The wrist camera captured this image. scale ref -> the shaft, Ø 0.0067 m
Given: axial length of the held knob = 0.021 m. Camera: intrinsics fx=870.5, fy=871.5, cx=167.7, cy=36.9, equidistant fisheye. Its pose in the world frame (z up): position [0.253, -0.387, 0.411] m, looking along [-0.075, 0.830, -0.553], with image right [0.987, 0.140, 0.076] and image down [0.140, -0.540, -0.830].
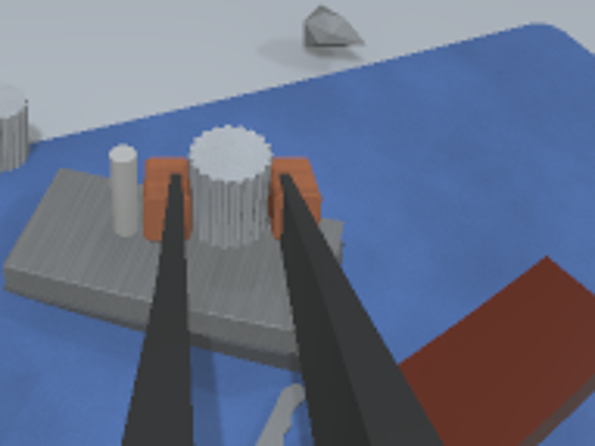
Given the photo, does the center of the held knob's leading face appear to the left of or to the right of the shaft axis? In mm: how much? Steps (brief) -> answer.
Leading end at [228, 219], shaft at [122, 153]
Gap along the axis ≈ 0.8 mm
Pushed straight on, it lands at [228, 222]
Its miss has a component of 105.3 px right
Scale that way ≈ 4.23 px/mm
Offset = 105.3 / 4.23 = 24.9 mm
Answer: Right, 24.9 mm

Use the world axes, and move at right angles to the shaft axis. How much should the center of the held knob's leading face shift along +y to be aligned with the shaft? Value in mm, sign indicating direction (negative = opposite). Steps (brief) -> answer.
Move right ≈ -24.9 mm, along [0.99, 0.13, 0.08]
Move to the far side ≈ 24.0 mm, along [-0.13, 0.99, -0.02]
y: -24.9 × 0.13 + 24.0 × 0.99 = 20.5 mm
Answer: +20.5

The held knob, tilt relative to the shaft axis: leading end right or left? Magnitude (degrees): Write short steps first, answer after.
Leading end at [228, 219]
20 mm back along its center line: [230, 155]
If it were straight, that would be at [232, 151]
The difference has a component of 1.8 px left
At about 4.73 px/mm, that's 1.8 / 4.73 = 0.4 mm
Its tail end leans asin(0.4 / 20) = 1° that way, so its leading end points right
Answer: Right, 1°

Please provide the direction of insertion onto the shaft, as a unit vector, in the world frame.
[0.08, -0.01, -1.00]

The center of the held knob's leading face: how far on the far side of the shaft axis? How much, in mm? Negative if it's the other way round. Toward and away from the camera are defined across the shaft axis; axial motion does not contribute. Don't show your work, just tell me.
-24.0

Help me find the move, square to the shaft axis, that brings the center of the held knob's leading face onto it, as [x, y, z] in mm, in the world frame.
[-27.8, 20.5, -2.4]
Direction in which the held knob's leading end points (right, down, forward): [0.02, 0.81, 0.58]
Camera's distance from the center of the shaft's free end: 21.6 cm
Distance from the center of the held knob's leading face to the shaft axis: 34.6 mm
